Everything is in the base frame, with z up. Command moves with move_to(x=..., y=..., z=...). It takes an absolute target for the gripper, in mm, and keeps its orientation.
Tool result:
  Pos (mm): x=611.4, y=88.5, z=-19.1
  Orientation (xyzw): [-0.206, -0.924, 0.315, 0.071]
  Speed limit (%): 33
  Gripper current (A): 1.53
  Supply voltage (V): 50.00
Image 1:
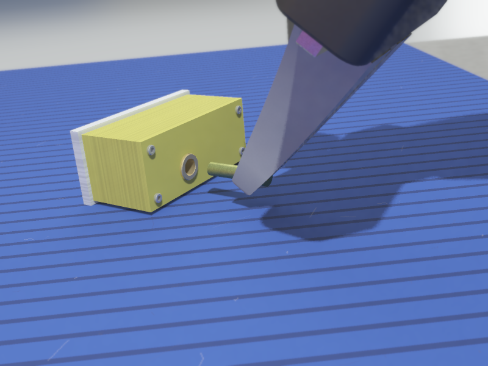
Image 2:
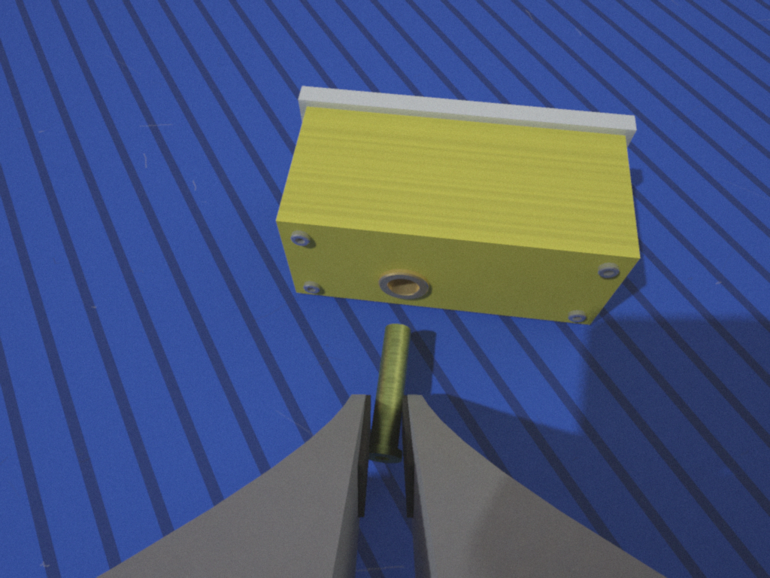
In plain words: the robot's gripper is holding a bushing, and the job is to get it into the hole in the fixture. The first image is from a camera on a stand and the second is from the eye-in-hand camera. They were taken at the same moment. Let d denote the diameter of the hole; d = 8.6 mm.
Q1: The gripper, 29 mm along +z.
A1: move_to(x=611.4, y=88.5, z=9.9)
